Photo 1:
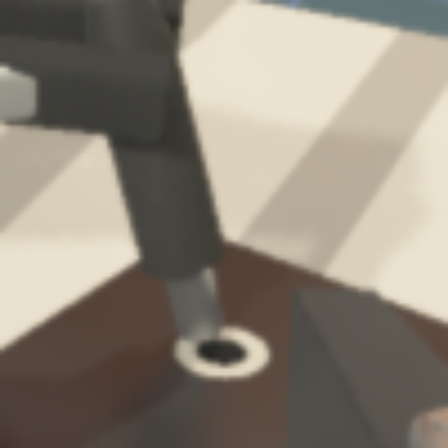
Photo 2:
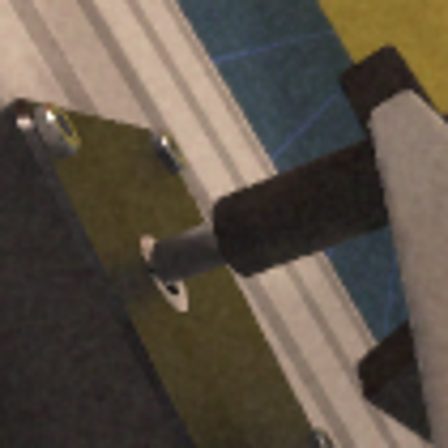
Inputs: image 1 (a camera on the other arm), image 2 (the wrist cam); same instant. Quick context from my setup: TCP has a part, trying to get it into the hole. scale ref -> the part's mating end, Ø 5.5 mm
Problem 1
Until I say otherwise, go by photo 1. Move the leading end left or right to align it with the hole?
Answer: right

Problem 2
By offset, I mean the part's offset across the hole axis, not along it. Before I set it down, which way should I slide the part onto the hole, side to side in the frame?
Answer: Right

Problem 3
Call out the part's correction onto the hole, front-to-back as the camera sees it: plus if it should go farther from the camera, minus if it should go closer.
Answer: -2.6 mm

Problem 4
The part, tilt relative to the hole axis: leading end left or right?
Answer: right

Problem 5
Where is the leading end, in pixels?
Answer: (203, 334)

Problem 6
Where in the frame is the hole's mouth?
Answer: (222, 352)

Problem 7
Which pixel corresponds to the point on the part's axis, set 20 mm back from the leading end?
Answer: (165, 187)

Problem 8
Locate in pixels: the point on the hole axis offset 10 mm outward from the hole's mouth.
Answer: (227, 278)

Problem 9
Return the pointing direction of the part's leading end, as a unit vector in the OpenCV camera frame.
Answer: [0.25, 0.84, 0.48]

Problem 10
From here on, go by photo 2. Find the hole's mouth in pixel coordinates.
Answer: (164, 274)

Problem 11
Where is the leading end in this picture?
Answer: (158, 265)

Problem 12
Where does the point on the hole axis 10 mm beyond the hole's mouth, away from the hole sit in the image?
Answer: (233, 235)

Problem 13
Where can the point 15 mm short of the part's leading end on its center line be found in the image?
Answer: (263, 225)

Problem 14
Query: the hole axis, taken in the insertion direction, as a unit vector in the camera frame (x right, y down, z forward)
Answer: [-0.83, 0.49, 0.27]

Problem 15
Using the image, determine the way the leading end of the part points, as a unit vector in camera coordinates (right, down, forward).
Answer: [-0.80, 0.34, 0.49]

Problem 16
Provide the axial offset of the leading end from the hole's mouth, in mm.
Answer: 0.7

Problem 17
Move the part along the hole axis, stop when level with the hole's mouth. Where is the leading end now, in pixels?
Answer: (153, 268)

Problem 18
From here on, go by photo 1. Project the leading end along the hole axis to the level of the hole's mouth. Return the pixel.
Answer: (202, 339)

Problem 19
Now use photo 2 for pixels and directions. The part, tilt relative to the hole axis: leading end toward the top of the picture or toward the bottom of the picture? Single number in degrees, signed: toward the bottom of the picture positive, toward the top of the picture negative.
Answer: -8

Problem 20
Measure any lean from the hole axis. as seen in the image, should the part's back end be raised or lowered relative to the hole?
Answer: it should be raised.

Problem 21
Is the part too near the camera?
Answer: Yes

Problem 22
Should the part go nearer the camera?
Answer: No
